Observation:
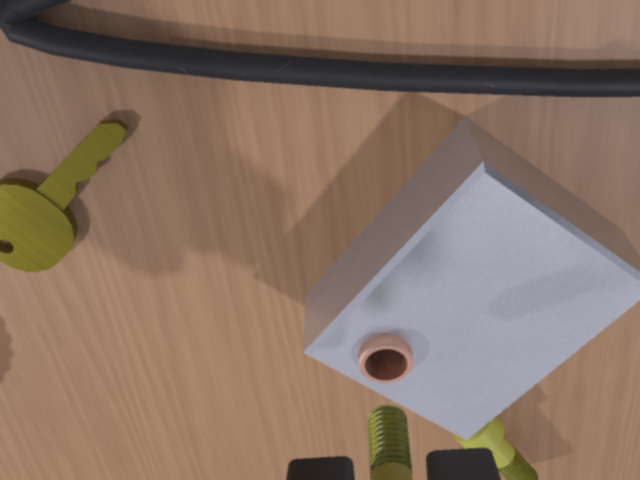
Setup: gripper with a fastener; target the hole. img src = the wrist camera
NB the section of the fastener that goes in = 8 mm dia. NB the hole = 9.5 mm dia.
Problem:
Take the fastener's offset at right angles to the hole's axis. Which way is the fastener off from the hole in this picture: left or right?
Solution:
left

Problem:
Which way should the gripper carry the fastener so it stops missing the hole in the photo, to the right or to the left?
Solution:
It should carry it to the right.

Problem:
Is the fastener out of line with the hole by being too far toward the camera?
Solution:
Yes

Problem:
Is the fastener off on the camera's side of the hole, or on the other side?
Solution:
the camera's side
